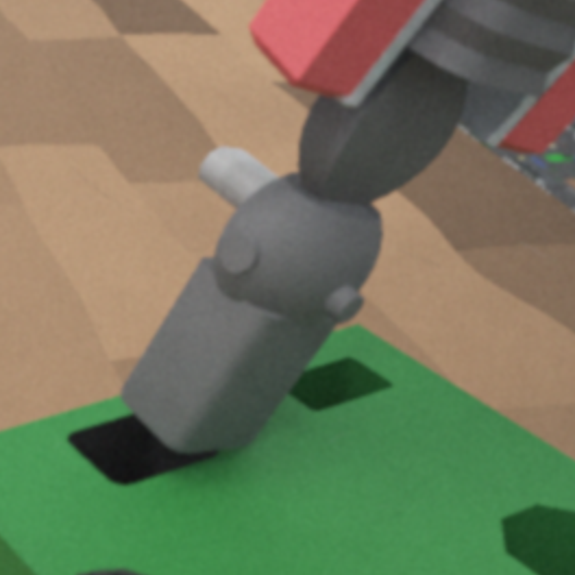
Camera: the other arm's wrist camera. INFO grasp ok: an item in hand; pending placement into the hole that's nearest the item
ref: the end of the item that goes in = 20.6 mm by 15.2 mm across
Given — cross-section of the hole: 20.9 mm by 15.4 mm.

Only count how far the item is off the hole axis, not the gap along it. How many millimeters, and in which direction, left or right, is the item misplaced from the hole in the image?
6 mm, right

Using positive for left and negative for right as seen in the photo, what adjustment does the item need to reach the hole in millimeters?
+6 mm

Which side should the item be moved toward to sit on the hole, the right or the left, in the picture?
left

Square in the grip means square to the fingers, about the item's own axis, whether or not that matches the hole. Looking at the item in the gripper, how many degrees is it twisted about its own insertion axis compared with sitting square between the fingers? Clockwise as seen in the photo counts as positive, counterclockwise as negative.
-10°

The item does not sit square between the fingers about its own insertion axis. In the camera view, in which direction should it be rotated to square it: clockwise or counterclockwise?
Clockwise

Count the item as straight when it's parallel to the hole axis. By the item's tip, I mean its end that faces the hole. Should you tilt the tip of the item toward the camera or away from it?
away

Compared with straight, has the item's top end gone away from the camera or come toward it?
Away

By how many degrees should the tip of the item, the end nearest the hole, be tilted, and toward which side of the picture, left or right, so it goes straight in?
19° to the right

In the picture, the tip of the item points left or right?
left

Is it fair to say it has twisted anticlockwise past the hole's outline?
Yes

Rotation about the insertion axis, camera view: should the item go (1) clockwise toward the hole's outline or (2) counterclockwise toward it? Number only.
1
